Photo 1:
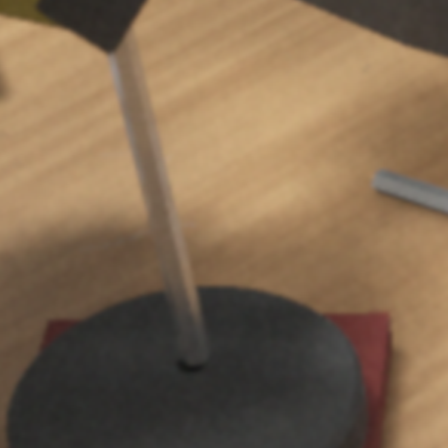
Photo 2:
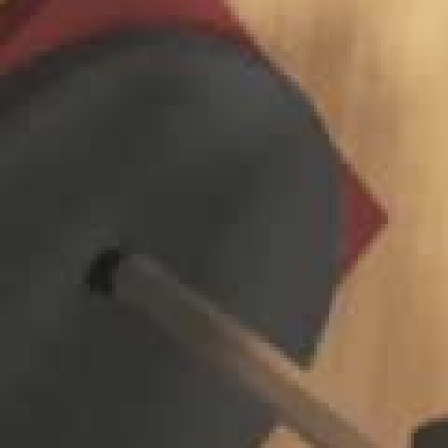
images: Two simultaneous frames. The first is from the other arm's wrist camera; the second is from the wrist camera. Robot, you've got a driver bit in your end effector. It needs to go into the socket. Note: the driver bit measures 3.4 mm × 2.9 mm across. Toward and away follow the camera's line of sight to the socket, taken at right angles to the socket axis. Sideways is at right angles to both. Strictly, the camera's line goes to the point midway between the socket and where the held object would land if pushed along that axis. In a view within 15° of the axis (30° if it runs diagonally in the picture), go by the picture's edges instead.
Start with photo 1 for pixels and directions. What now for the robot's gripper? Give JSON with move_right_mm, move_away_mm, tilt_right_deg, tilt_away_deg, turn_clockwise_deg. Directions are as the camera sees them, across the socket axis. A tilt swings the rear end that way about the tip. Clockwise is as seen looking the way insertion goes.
{"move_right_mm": -0.8, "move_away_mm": 1.0, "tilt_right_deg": 2, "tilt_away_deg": -4, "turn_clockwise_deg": 11}
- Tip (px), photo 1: [197, 358]
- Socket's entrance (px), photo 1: [191, 363]
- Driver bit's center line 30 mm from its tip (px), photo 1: [140, 125]
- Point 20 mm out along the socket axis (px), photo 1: [162, 221]
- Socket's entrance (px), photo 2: [106, 272]
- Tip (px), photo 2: [129, 273]
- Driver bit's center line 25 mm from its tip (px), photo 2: [305, 406]
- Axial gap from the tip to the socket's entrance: 1 mm
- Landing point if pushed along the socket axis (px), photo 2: [120, 267]
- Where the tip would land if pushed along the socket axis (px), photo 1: [198, 367]
